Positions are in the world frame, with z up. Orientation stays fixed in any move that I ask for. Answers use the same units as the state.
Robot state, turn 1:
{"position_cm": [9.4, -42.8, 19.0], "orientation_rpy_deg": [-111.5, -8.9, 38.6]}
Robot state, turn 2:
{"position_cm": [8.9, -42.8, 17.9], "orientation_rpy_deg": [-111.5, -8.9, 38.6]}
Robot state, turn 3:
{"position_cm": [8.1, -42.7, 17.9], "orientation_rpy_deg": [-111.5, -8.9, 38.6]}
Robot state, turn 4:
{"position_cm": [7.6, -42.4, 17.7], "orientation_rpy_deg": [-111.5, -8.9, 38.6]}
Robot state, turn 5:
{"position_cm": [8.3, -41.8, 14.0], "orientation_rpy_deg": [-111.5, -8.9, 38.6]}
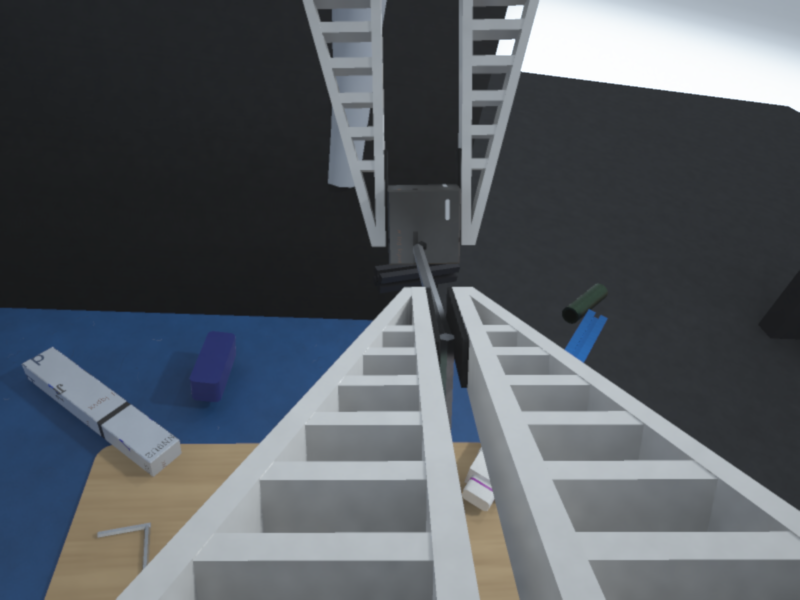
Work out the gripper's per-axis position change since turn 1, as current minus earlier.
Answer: [-1.1, 1.0, -5.0]
